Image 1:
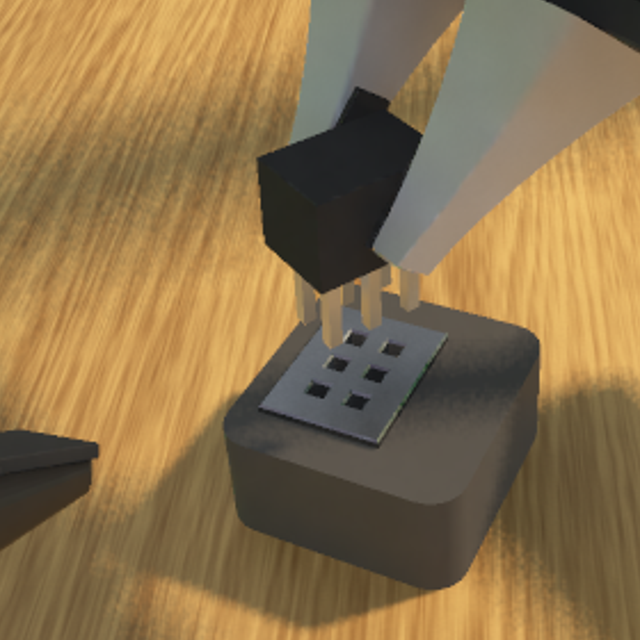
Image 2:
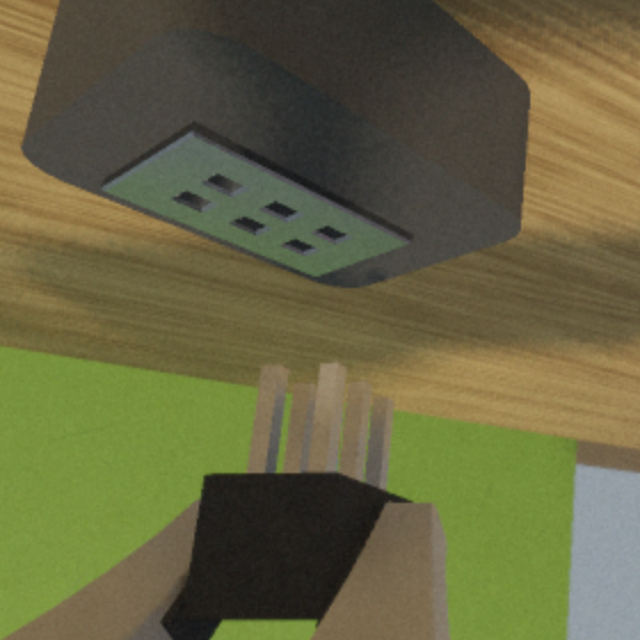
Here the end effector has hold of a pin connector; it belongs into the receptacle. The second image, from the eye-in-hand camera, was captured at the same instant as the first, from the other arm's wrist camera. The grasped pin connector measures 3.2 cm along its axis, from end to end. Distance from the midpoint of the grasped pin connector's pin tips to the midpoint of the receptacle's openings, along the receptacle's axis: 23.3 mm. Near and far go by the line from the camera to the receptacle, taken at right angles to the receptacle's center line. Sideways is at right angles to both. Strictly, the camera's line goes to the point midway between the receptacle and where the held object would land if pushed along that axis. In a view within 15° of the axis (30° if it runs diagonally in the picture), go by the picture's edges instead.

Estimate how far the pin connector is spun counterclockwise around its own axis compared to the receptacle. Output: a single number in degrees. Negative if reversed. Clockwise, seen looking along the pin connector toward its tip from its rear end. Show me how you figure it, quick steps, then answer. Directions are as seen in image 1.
Across its tip, its midline runs from (313, 333) to (400, 291)
Matched to the receptacle, that would run from (334, 344) to (380, 281)
So it's rolled about 29° clockwise
So: -29
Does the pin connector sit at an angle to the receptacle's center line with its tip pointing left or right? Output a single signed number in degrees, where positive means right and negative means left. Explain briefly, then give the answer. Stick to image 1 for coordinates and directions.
Tip at (358, 312)
30 mm back along its center line: (353, 166)
If it were straight, that would be at (348, 165)
The difference has a component of 4.7 px right
At about 6.32 px/mm, that's 4.7 / 6.32 = 0.7 mm
Its rear end leans asin(0.7 / 30) = 1° that way, so its tip points left
So: -1
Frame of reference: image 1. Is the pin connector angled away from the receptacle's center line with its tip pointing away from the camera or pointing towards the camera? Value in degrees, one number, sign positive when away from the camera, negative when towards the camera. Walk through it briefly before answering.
Tip at (358, 312)
30 mm back along its center line: (353, 166)
If it were straight, that would be at (348, 165)
The difference has a component of 1.5 px towards the camera
At about 3.35 px/mm, that's 1.5 / 3.35 = 0.4 mm
Its rear end leans asin(0.4 / 30) = 1° that way, so its tip points away from the camera
So: +1
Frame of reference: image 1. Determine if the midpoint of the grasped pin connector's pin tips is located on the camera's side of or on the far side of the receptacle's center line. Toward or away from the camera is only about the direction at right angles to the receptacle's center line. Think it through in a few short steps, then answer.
Image 1: tip at (358, 312), receptacle at (355, 367)
Image 2: tip at (333, 384), receptacle at (265, 219)
Let g be the gap along the axis, d the offset away from image 1's camera, and s the offset to the right in image 1
s ≈ 1.1 mm
In image 1 it looks 9.6 mm out along the axis: 0.75 g + 0.66 d = 9.6
In image 2 it looks 11.8 mm across the axis (right is positive): -1.0 d - 0.03 s = 11.8
Solving: g = 23.2 mm, d = -11.8 mm
So: camera's side
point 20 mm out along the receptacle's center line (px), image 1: (350, 285)
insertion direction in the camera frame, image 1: [0.05, 0.81, 0.58]
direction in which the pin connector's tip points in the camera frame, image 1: [0.02, 0.81, 0.59]
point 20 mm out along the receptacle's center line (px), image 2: (243, 350)
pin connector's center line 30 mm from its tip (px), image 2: (308, 600)
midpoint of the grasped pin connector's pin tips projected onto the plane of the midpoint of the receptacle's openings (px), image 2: (353, 236)
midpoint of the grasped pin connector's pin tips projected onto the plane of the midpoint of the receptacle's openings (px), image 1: (364, 410)
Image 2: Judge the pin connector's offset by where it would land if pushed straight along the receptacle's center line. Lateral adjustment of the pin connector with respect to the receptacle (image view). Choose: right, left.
Left
